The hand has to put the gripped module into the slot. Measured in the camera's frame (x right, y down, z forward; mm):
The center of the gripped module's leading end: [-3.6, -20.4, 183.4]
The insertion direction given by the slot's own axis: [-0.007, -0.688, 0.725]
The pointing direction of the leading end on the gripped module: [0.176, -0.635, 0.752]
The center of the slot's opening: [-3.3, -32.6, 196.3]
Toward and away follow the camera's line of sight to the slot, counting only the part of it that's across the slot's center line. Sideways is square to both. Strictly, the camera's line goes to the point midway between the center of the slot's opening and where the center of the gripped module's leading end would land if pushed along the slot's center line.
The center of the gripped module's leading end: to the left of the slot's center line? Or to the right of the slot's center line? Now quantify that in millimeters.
0 mm
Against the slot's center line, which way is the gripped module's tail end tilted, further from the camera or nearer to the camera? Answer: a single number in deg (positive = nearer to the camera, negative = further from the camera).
+3.1
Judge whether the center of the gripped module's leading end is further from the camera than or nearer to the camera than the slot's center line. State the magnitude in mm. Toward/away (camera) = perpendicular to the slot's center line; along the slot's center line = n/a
0 mm
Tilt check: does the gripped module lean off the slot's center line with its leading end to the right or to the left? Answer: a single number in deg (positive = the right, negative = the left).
+10.6
